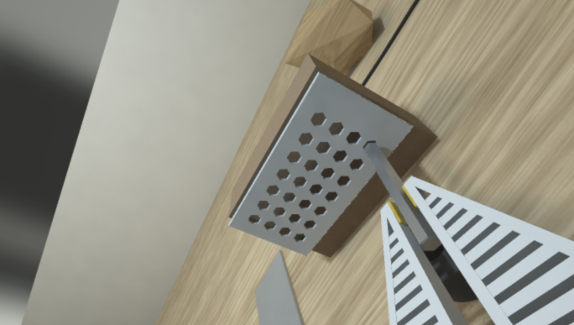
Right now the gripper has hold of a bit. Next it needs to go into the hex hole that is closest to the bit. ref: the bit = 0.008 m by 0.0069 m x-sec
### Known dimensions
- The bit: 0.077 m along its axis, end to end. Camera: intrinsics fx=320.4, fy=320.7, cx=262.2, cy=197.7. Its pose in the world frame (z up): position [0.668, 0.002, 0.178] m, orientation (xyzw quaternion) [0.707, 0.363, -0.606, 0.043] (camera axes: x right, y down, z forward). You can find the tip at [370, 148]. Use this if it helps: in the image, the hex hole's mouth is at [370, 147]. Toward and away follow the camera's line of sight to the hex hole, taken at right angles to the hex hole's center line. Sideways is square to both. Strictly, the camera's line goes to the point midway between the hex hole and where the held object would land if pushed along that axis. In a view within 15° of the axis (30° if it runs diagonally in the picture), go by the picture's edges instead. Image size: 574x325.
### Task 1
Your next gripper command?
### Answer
It's lined up and straight, so push it straight in.

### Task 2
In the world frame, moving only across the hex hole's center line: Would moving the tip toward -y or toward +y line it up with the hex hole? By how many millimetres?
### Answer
+y, 0.1 mm

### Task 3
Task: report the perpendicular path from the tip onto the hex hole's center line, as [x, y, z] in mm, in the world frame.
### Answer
[0.0, 0.1, -0.2]

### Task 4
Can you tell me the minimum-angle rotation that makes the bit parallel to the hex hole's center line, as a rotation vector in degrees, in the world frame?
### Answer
[0, 0, 0]

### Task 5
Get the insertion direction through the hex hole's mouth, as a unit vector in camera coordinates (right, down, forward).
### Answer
[0.00, -0.57, 0.82]

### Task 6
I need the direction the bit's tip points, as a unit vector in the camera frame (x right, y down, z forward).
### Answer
[0.00, -0.57, 0.82]

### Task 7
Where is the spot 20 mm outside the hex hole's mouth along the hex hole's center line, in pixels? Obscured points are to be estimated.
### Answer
[381, 164]

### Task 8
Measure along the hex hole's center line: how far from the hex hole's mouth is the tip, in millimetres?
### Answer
1.5 mm

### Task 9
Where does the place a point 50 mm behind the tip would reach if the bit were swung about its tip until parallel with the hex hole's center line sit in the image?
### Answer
[404, 200]

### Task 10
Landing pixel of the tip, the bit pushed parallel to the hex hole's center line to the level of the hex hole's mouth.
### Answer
[370, 147]
